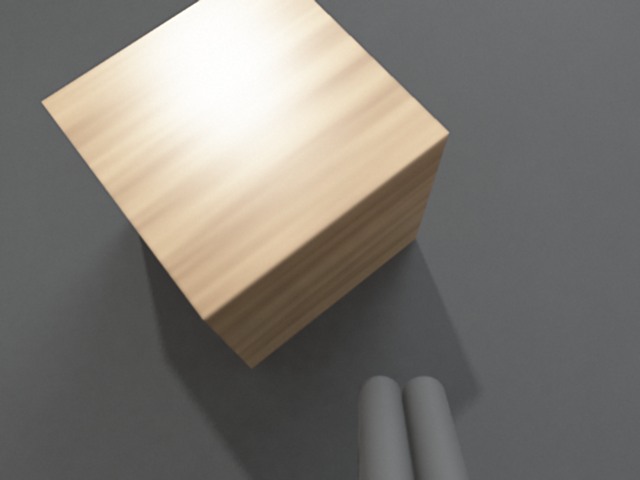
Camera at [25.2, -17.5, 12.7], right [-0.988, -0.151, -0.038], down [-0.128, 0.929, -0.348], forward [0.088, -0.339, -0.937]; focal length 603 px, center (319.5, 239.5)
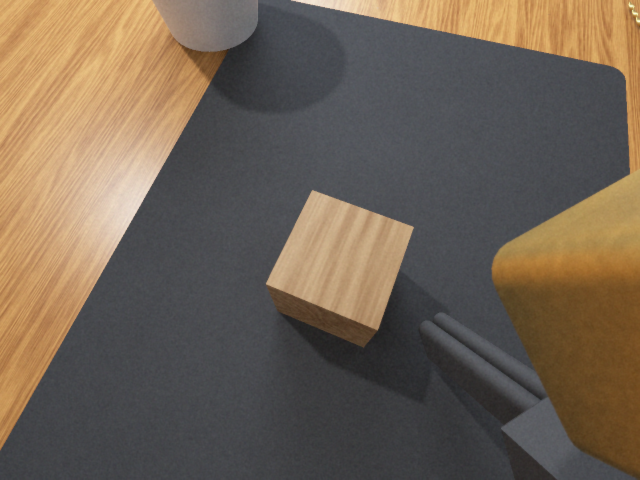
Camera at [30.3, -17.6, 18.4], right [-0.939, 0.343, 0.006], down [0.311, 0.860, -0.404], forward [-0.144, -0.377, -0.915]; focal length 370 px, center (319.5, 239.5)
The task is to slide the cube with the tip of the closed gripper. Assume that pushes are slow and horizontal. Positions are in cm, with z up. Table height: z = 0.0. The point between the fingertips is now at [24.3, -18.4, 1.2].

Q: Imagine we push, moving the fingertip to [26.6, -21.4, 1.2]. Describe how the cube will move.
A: It slides along with almost no turn.

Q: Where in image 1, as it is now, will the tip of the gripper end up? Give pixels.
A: [299, 250]

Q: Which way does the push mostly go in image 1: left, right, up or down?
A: up

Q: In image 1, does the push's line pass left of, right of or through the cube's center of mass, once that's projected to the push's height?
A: Through it

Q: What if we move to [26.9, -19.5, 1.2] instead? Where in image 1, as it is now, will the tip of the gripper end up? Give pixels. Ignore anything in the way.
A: [270, 342]
